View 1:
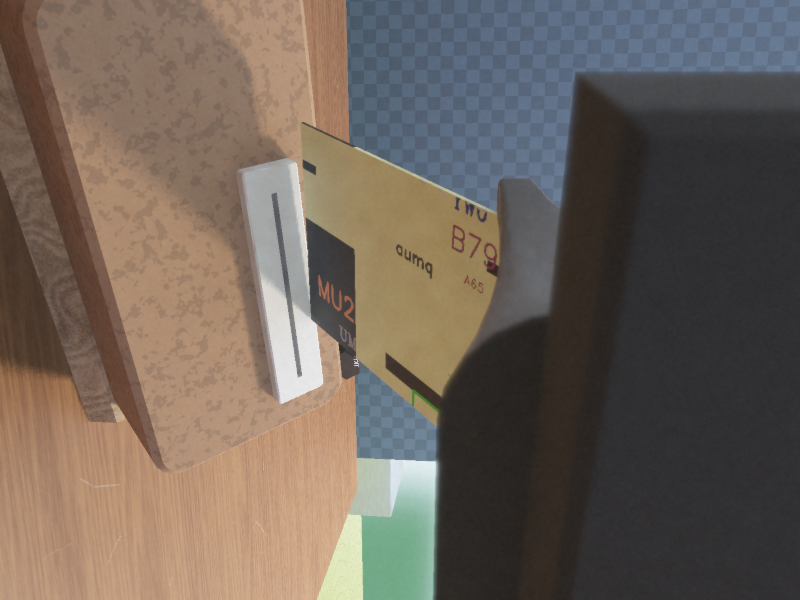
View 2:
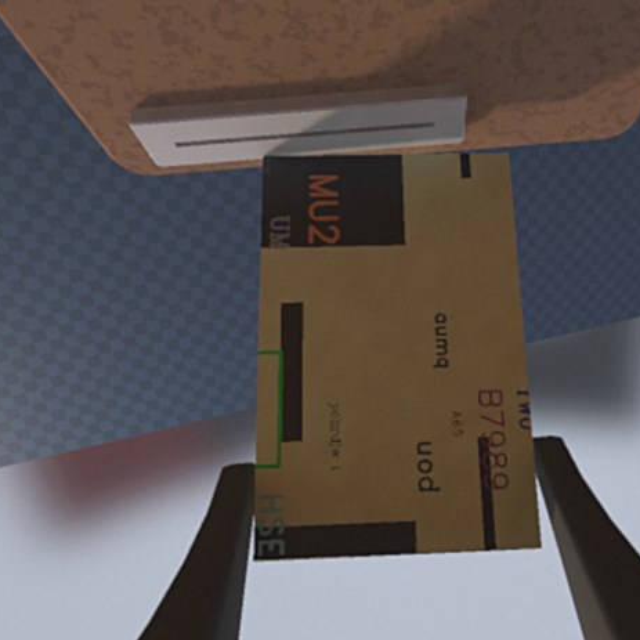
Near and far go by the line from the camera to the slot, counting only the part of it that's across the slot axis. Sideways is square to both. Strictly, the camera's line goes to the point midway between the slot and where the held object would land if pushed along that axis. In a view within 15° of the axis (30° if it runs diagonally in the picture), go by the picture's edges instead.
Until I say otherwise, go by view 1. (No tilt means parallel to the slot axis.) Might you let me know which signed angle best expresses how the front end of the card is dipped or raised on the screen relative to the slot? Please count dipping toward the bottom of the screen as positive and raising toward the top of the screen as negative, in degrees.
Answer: -2°
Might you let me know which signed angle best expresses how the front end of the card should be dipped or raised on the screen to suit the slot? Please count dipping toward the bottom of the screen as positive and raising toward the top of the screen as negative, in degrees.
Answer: +2°
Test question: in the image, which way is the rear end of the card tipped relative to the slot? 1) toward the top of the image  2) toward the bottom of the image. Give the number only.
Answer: 2
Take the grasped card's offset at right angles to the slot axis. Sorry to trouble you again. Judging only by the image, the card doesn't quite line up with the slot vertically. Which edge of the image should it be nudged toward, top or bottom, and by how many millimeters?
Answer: Bottom, 16.4 mm
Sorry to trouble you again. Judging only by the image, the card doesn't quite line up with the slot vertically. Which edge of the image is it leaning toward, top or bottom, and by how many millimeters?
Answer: Top, 16.4 mm
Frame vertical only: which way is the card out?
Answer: Toward the top
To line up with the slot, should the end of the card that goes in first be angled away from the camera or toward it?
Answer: away
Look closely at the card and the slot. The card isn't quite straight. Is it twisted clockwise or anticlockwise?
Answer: clockwise
